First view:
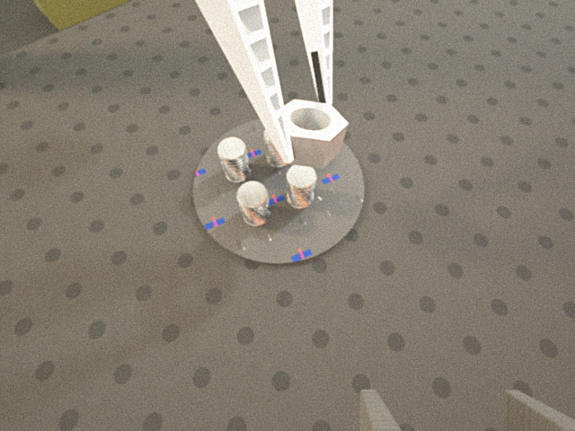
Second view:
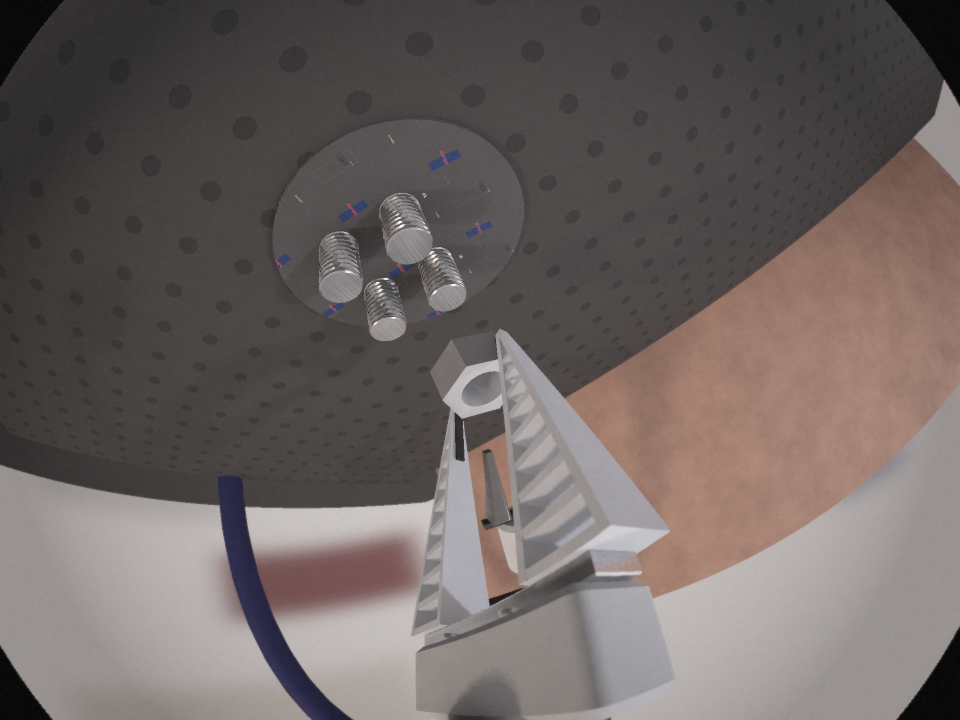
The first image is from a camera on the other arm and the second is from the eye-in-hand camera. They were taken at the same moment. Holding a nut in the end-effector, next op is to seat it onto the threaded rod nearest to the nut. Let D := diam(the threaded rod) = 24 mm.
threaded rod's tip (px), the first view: (301, 175)
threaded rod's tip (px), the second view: (448, 299)
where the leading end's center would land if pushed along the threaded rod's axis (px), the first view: (302, 182)
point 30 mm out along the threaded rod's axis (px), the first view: (303, 150)
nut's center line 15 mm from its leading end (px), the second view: (480, 382)

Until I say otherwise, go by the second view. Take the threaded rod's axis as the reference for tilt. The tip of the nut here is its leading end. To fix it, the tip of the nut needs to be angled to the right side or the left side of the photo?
It needs to be angled to the right side.

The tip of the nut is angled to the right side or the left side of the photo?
It is angled to the left side.

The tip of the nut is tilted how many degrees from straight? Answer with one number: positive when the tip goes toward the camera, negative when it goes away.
-12°
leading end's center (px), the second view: (469, 362)
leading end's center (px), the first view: (305, 147)
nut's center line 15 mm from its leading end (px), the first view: (309, 126)
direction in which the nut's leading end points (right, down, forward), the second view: [-0.38, -0.66, 0.65]
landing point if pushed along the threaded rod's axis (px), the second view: (449, 306)

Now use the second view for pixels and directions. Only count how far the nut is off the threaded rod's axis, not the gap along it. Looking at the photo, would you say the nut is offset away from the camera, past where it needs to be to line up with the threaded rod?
Yes
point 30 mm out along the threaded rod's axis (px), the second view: (462, 338)

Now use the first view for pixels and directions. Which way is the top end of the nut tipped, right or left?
It's tipped right.

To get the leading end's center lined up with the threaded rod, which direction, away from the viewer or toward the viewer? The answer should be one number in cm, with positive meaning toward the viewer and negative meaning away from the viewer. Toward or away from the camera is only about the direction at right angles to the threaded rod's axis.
-0.65
